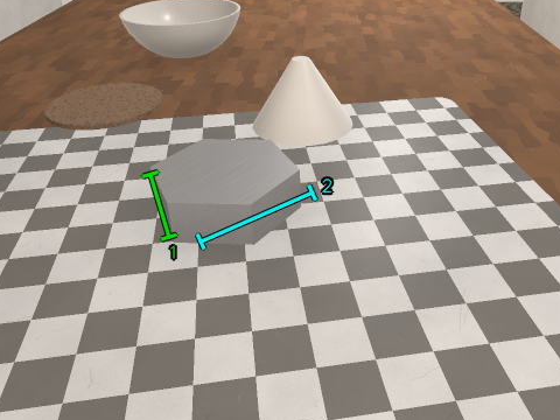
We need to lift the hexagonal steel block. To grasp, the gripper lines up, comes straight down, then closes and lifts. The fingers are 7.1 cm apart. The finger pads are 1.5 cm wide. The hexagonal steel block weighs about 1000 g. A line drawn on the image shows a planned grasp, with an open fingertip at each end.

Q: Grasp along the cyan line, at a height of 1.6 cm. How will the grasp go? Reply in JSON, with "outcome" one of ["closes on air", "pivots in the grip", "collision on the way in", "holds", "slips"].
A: {"outcome": "slips"}
